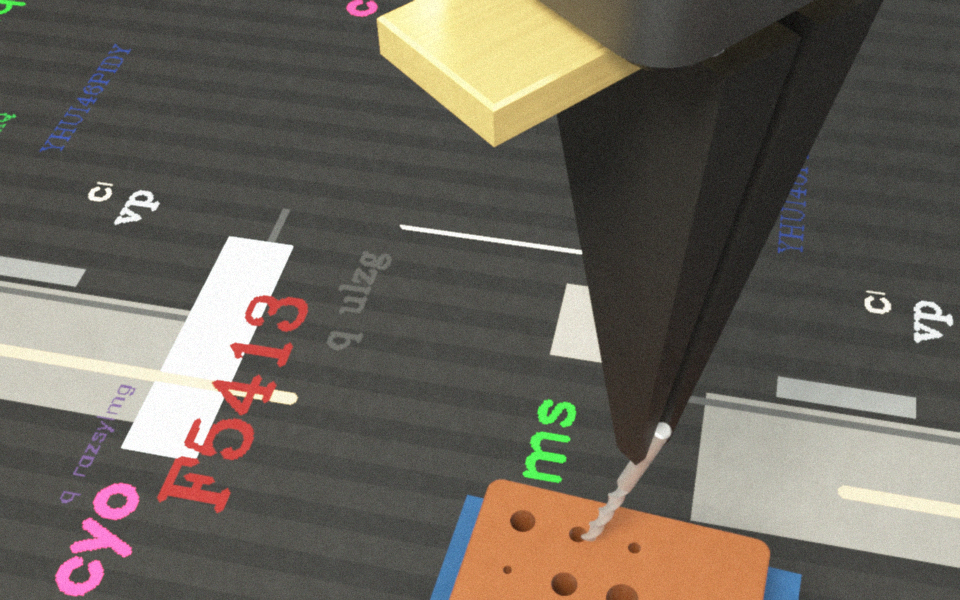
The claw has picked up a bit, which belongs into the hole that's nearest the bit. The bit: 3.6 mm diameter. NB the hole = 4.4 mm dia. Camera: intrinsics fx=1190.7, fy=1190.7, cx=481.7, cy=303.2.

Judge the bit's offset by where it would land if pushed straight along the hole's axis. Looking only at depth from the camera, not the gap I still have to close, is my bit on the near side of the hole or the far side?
It's on the near side.
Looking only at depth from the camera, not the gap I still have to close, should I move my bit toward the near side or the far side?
Toward the far side.
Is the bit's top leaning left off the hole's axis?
No
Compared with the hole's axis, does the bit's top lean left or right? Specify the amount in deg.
11° right
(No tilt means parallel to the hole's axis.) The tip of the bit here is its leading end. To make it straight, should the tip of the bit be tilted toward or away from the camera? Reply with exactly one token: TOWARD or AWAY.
TOWARD
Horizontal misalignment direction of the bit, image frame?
right
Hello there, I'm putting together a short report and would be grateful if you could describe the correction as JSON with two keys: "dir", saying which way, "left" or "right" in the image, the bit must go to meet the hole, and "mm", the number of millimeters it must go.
{"dir": "left", "mm": 2.5}
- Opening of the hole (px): [578, 534]
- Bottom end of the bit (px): [588, 537]
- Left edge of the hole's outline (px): [568, 533]
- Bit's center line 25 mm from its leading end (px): [614, 500]
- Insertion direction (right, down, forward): [0.03, 0.66, 0.75]
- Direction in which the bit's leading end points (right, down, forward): [-0.15, 0.50, 0.86]
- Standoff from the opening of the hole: 1.6 mm
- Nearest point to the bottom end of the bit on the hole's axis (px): [578, 530]
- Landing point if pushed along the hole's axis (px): [588, 541]
